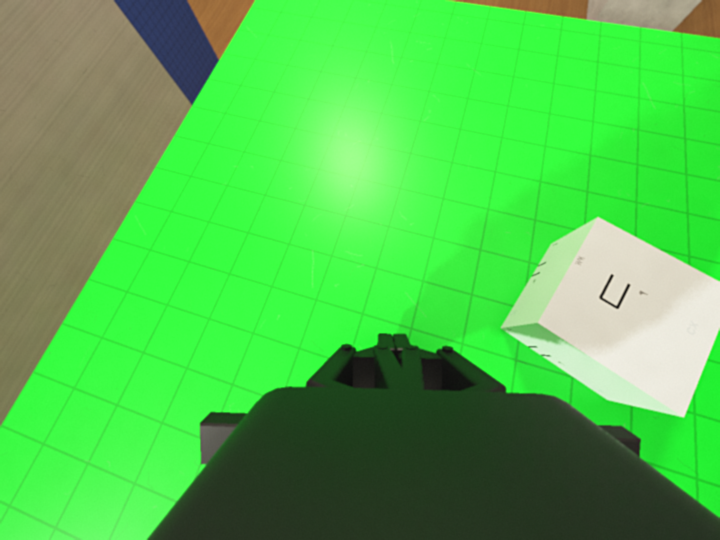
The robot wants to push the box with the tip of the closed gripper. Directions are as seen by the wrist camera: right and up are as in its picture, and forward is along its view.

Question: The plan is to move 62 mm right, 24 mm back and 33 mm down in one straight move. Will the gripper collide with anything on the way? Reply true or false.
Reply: false

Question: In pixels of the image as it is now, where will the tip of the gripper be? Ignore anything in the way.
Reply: (547, 451)

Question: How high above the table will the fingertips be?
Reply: 17 mm
